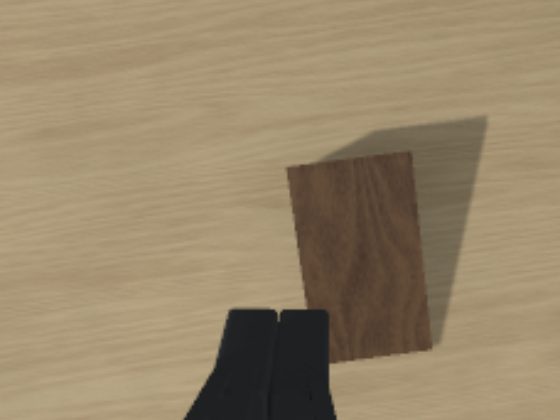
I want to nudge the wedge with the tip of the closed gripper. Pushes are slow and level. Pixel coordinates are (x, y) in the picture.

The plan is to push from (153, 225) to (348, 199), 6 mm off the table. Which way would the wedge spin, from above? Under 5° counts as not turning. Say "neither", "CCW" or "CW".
CW
